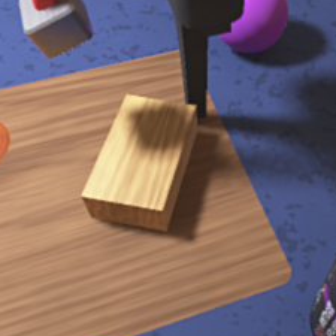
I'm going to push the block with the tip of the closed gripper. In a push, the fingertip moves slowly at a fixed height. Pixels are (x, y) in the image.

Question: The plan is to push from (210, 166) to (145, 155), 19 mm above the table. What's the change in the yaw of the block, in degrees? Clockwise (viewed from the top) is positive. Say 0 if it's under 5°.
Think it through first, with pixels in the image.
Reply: In the image, it goes mostly left.
The center of mass is at (145, 159). Projected to the push's height, it's at (144, 155).
The push's line passes through the center of mass.
Pushing left, through the center of mass, slides it with almost no turn.
Answer: 0
